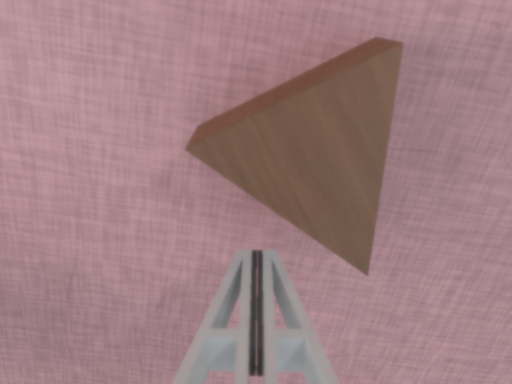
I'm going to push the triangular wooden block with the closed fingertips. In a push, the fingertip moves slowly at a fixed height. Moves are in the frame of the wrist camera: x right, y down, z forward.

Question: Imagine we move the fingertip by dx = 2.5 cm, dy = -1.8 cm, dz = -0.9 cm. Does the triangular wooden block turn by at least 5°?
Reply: Yes.
